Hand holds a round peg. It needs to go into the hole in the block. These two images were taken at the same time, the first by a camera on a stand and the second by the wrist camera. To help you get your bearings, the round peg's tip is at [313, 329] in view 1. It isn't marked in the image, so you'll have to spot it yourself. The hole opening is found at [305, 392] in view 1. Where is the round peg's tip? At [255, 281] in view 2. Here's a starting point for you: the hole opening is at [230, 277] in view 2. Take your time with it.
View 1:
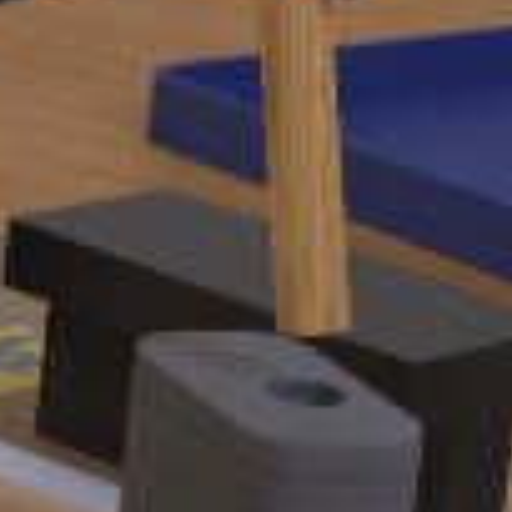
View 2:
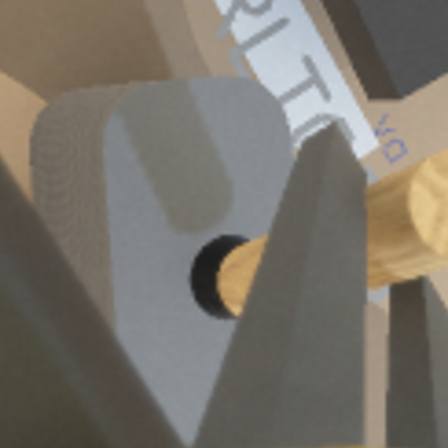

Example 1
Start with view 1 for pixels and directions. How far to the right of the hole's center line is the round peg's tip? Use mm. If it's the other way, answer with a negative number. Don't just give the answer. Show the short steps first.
Tip at [313, 329], hole at [305, 392]
Gap along the axis ≈ 9.8 mm
Pushed straight in, it lands at [306, 392]
Its miss has a component of 0.7 px to the right
Scale that way ≈ 6.8 px/mm
Offset = 0.7 / 6.8 = 0.1 mm
So: +0.1
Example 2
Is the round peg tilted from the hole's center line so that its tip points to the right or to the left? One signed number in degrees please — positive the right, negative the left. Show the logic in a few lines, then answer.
Tip at [313, 329]
30 mm back along its center line: [301, 128]
If it were straight, that would be at [337, 134]
The difference has a component of 36.2 px to the left
At about 6.86 px/mm, that's 36.2 / 6.86 = 5.3 mm
Its tail end leans asin(5.3 / 30) = 10° that way, so its tip points to the right
So: +10
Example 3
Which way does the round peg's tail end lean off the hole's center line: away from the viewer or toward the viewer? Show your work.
If it were straight, the round peg would be seen about 73° from end-on
It's seen about 80° from end-on
Its tail end leans 80 - 73 = 7° away from the viewer, so its tip points toward the viewer
So: Away
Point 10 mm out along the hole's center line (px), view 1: [313, 328]
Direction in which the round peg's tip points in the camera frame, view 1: [0.07, 0.99, 0.08]
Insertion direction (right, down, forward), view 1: [-0.09, 0.97, 0.22]
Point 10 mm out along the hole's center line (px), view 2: [254, 282]
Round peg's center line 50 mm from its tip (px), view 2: [364, 240]
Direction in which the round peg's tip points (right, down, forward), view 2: [-0.30, 0.25, 0.92]
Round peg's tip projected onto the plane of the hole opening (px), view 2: [231, 276]
